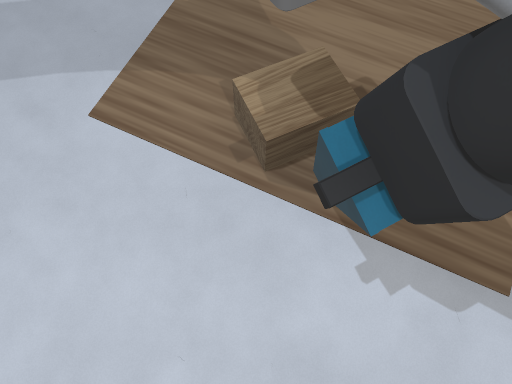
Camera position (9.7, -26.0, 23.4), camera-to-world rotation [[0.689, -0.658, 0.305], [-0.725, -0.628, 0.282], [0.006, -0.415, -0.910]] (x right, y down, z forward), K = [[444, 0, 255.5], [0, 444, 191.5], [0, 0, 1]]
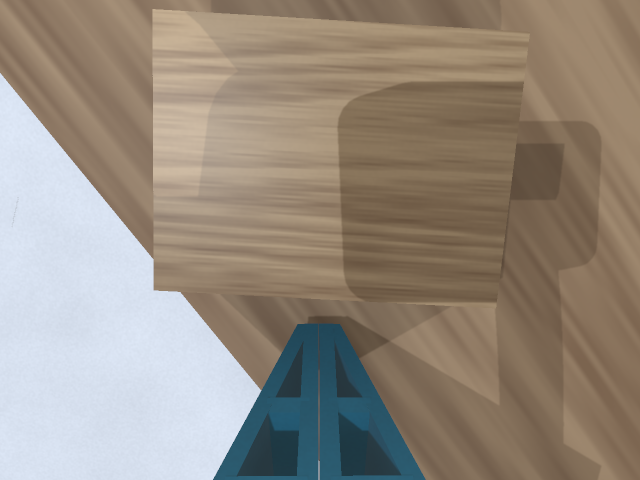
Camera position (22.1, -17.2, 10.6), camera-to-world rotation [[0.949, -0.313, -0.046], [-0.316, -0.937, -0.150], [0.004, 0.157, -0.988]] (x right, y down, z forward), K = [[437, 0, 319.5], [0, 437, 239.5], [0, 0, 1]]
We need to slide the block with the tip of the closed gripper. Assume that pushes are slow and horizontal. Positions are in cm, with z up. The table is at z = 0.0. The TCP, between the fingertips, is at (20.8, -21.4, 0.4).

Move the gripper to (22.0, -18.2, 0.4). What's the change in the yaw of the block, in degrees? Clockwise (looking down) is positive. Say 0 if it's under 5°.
0
